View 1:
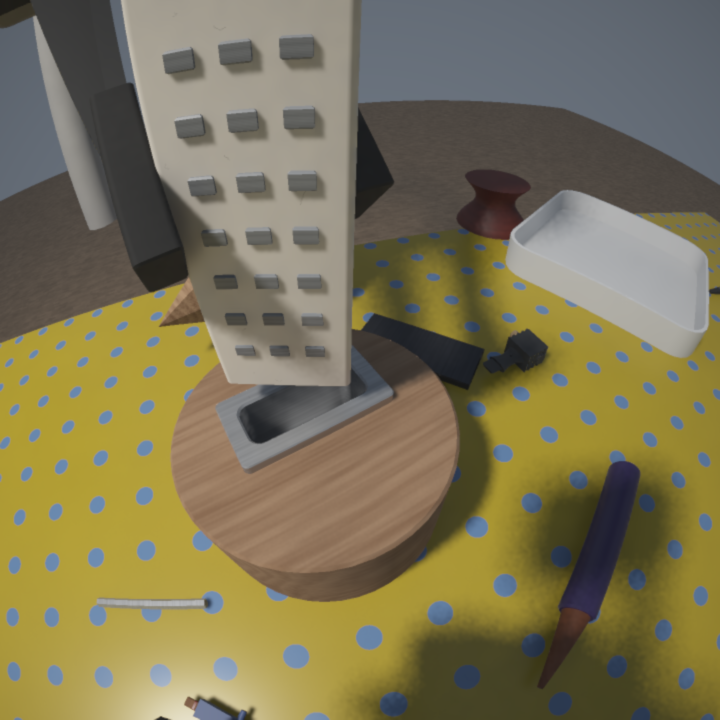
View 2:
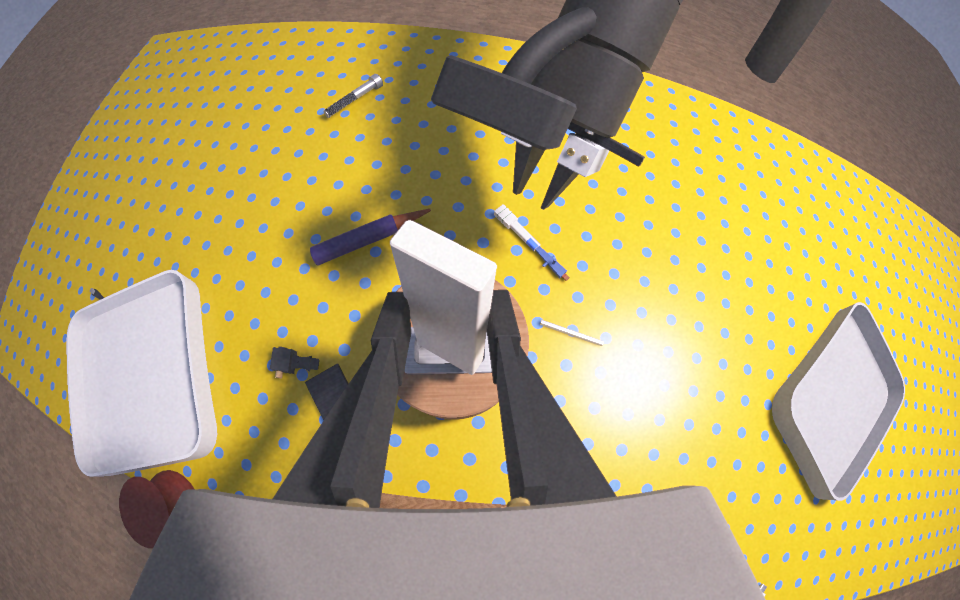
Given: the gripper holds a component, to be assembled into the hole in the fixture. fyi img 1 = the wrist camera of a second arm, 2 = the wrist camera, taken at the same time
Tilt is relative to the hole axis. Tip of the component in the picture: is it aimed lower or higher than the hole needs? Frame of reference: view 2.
lower

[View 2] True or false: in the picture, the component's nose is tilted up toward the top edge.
False

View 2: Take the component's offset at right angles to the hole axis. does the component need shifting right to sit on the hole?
no

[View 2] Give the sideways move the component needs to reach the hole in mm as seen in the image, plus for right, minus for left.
-1.0 mm

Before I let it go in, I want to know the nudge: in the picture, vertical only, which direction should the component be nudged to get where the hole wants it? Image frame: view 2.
Up

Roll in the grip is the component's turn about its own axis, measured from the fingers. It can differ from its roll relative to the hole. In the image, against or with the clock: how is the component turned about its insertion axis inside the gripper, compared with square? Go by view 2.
with the clock

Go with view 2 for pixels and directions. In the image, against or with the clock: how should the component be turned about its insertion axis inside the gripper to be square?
against the clock

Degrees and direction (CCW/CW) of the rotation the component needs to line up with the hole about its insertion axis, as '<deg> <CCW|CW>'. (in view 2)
32 CCW
